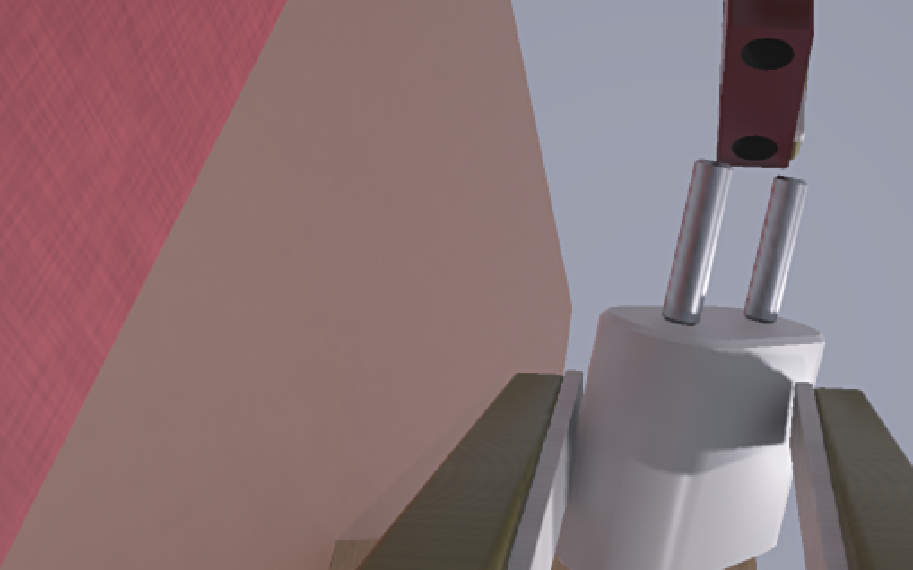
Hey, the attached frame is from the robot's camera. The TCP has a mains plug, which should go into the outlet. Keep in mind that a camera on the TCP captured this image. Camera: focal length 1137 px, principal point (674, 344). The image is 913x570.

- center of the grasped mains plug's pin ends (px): (755, 170)
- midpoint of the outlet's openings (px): (760, 104)
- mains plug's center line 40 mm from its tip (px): (683, 490)
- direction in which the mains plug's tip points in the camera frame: [0.21, -0.96, -0.17]
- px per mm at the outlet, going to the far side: 4.9
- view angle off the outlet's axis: 56.3°
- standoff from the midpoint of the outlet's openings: 5 mm
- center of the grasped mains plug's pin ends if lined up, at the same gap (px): (759, 145)
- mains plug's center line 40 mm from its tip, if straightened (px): (746, 503)
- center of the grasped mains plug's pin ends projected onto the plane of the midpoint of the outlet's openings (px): (756, 130)

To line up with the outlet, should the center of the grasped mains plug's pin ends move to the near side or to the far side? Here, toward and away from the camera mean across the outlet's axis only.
near side

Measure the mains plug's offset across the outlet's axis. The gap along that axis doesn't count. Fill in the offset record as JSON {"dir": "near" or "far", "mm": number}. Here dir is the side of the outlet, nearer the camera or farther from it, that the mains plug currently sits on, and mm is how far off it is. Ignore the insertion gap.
{"dir": "far", "mm": 5}

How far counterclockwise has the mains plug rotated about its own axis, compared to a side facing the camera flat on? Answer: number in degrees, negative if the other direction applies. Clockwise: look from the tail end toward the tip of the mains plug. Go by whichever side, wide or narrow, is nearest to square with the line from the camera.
29.0

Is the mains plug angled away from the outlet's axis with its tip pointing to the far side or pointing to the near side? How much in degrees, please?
near side, 30.7°

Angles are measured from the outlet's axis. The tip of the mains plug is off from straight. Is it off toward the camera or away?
toward

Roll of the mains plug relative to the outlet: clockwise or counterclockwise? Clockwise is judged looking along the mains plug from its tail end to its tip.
counterclockwise

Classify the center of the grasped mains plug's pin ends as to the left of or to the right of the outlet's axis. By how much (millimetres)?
0 mm

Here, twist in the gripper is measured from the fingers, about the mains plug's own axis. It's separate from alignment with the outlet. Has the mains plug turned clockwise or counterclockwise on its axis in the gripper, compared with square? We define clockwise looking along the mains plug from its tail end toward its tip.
counterclockwise
